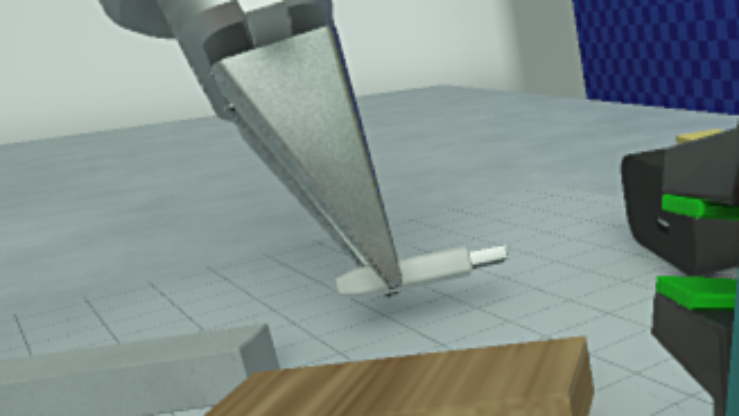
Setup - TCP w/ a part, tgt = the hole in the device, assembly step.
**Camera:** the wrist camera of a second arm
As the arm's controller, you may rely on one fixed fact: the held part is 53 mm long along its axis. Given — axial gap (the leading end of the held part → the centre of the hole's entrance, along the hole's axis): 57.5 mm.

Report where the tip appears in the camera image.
[504, 253]
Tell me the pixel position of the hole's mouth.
[661, 225]
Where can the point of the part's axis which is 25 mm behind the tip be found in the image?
[428, 269]
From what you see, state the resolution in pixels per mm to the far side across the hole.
0.8
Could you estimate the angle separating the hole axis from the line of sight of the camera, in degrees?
72
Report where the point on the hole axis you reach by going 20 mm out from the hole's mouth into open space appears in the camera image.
[609, 236]
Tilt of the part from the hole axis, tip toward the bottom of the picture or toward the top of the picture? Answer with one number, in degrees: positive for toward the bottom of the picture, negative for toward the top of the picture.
0
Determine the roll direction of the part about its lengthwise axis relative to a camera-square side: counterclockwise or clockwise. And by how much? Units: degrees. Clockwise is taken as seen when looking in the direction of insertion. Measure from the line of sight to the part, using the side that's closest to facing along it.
Unclear from this view: probably between 1° clockwise and 30° counterclockwise. A closer look or another angle would help.
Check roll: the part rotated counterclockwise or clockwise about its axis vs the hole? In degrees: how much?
Can't tell exactly from this view: probably between 18° counterclockwise and 48° counterclockwise. I'd look again from closer, or from another side.
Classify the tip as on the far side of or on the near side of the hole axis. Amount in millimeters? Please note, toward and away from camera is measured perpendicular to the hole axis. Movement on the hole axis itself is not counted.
Hard to tell from this view: somewhere between 4.0 mm to the near side and 7.0 mm to the far side. A closer look or another angle would help.
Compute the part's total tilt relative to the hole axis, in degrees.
0
